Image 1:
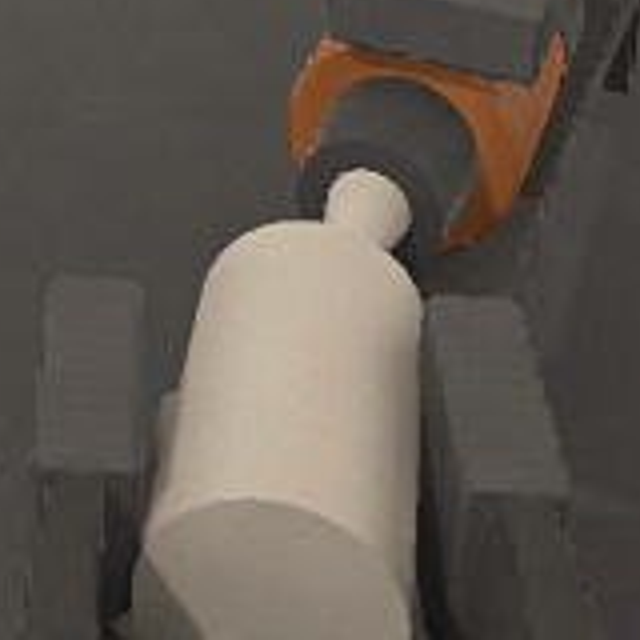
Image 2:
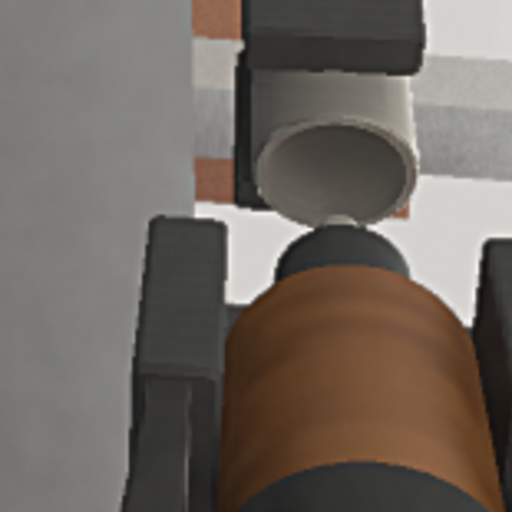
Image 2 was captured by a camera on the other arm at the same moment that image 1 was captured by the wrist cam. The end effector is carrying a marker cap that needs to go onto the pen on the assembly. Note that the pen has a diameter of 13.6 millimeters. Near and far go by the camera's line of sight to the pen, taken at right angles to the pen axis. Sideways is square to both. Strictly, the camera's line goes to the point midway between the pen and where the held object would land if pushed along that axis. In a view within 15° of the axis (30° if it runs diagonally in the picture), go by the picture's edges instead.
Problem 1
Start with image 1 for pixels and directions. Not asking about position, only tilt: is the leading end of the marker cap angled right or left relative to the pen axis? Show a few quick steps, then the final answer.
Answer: Leading end at (312, 316)
20 mm back along its center line: (283, 515)
If it were straight, that would be at (219, 497)
The difference has a component of 65.3 px right
At about 16.56 px/mm, that's 65.3 / 16.56 = 3.9 mm
Its rear end leans asin(3.9 / 20) = 11° that way, so its leading end points left
Answer: Left
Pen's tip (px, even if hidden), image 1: (345, 253)
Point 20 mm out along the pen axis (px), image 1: (263, 413)
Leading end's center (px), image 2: (335, 176)
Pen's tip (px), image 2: (338, 233)
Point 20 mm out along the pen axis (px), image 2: (329, 110)
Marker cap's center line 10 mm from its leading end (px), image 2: (331, 102)
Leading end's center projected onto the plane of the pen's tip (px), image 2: (339, 233)
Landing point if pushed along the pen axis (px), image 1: (345, 252)
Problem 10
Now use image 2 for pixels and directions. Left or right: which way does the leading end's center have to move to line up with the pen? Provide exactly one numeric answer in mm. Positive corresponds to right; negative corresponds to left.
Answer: -0.1
